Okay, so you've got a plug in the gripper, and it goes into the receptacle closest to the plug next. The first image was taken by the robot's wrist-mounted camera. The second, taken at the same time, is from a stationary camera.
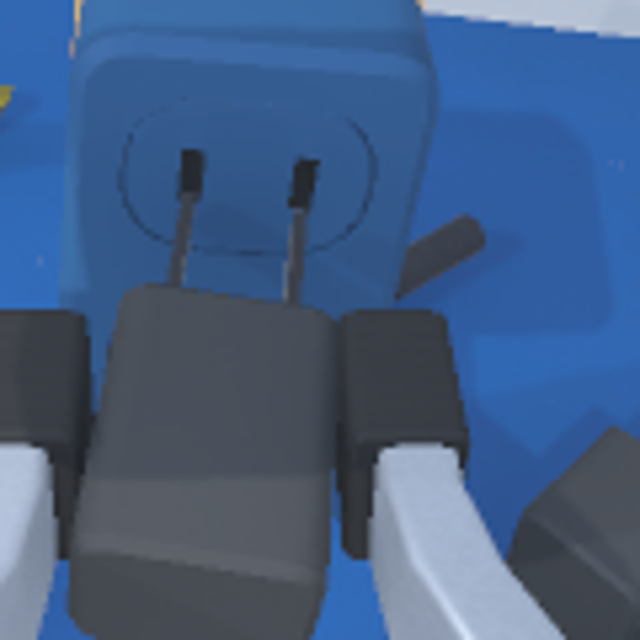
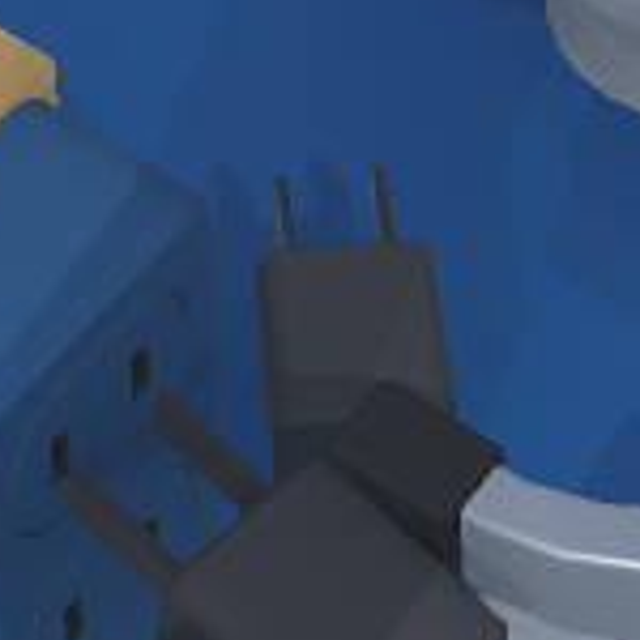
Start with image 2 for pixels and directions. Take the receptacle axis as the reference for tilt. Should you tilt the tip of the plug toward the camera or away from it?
away

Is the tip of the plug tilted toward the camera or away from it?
toward

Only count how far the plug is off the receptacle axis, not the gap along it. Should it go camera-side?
Yes.

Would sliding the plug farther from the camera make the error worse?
Yes

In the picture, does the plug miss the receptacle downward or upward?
It misses downward in the picture.

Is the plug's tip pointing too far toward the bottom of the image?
No

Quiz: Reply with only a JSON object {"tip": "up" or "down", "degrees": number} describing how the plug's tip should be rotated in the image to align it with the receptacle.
{"tip": "down", "degrees": 10}
